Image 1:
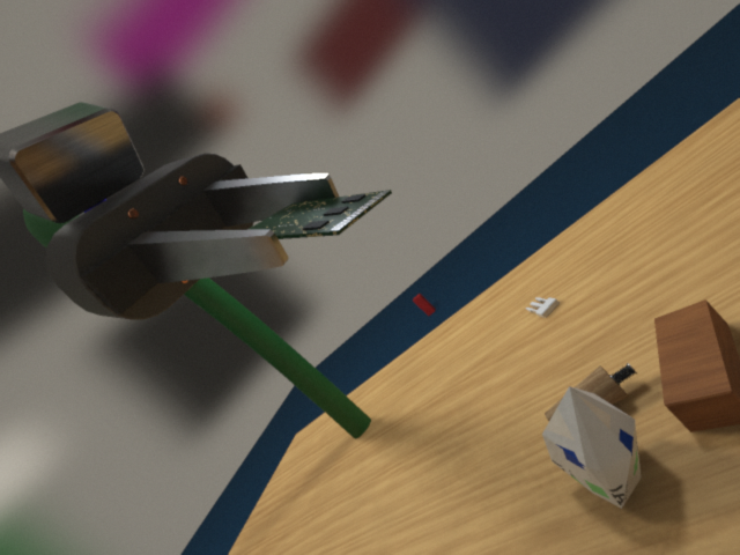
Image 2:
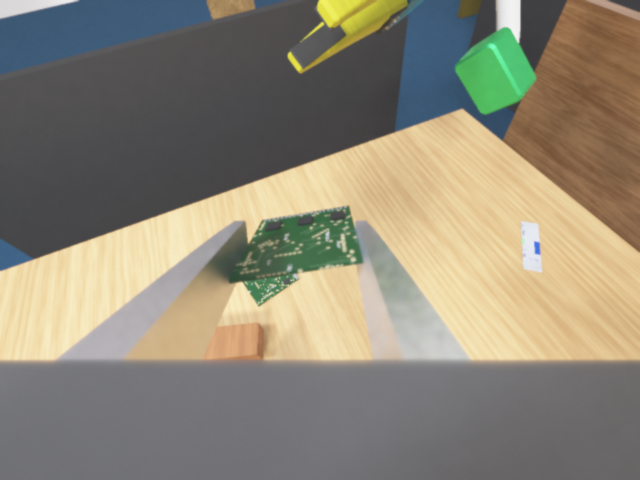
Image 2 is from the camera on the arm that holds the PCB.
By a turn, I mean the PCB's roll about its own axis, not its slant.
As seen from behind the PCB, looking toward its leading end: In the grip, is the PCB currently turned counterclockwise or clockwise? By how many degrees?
9.9° counterclockwise
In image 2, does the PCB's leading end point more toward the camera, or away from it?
away
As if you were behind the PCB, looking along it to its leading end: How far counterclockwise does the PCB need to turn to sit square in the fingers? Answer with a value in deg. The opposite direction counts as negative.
-9.9
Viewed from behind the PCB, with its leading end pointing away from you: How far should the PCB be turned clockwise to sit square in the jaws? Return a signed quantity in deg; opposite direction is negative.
9.9
